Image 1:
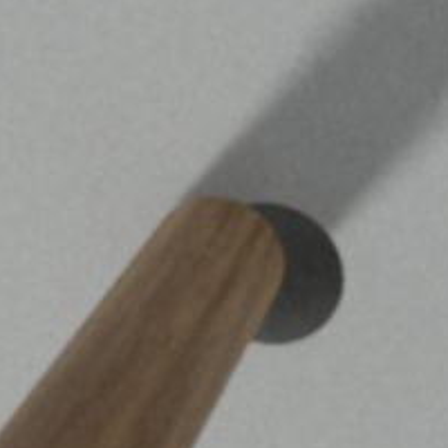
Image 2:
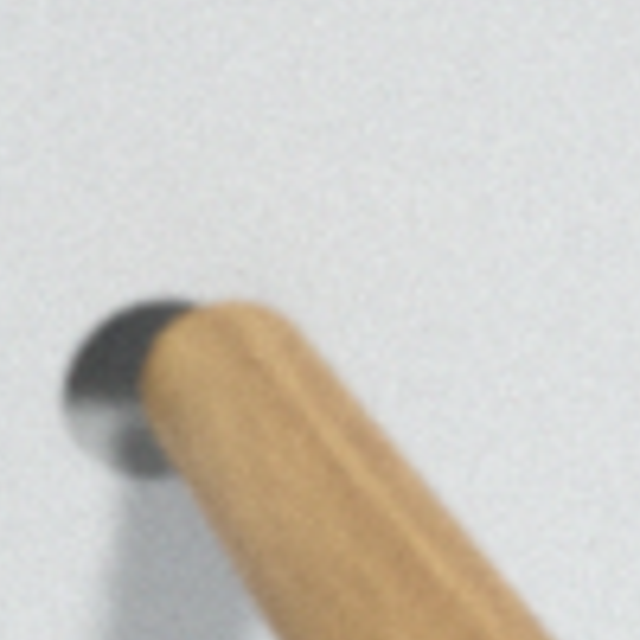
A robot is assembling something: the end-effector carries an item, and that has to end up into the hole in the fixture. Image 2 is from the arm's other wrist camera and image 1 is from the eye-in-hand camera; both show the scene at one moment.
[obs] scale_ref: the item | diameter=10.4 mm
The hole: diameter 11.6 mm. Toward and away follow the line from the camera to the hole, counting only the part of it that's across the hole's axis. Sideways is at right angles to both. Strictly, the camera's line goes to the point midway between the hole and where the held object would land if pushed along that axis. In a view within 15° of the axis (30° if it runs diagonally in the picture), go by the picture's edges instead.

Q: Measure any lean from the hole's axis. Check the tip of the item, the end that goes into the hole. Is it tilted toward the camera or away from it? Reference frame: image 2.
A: Away from it
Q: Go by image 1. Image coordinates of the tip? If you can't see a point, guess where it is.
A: (220, 254)
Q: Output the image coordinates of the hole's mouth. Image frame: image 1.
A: (268, 274)
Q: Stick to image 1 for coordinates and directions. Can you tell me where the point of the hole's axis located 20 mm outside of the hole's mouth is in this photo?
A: (221, 357)
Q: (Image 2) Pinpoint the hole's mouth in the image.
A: (158, 390)
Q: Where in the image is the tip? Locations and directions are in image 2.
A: (224, 375)
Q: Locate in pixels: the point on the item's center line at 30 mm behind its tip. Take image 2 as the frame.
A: (360, 571)
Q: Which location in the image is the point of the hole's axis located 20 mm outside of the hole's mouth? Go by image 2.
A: (234, 523)
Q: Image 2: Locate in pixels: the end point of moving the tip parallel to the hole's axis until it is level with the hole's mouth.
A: (223, 374)
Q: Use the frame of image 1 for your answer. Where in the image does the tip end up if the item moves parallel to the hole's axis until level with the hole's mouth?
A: (220, 253)
